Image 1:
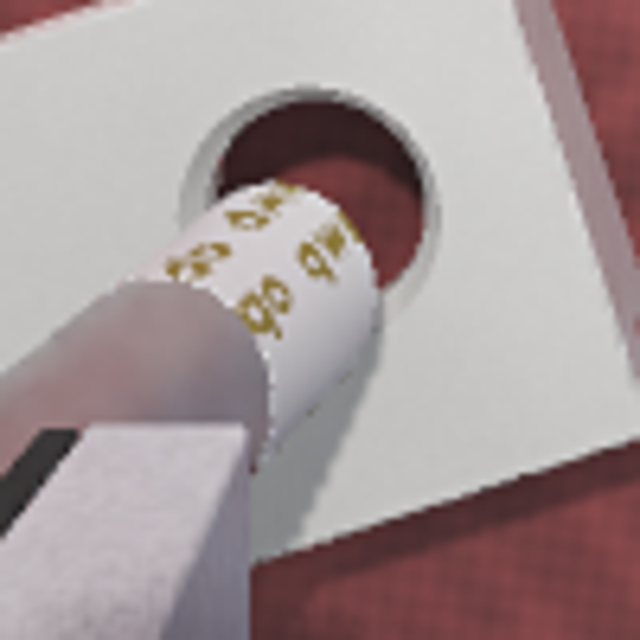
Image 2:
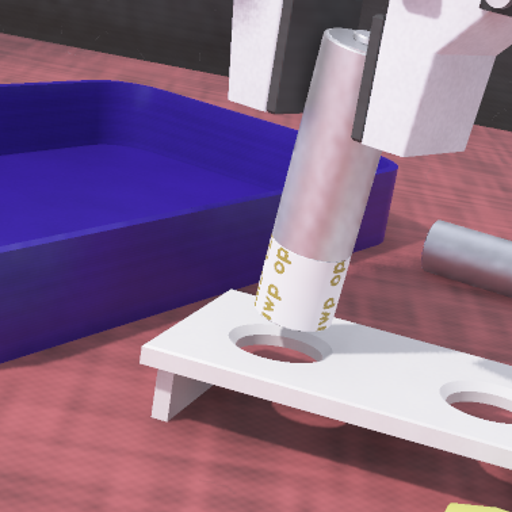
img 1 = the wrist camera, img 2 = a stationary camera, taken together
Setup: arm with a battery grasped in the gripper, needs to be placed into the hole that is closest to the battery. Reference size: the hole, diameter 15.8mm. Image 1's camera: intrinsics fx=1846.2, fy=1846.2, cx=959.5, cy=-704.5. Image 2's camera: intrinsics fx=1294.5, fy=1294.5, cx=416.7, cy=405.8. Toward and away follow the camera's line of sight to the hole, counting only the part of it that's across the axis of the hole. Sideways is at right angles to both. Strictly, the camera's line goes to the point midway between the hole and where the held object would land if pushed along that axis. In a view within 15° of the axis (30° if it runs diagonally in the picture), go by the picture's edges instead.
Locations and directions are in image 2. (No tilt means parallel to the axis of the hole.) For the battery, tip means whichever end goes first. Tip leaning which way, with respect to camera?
Away from the camera.

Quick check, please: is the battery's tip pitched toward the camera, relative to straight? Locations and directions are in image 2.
No

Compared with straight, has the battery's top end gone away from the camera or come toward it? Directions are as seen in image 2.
Toward

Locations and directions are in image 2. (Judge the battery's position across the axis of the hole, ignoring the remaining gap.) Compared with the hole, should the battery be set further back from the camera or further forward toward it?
Further forward

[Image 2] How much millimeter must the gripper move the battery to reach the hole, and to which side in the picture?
1.2 mm to the left

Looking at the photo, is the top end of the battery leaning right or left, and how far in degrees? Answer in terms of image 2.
Right, 4.8°
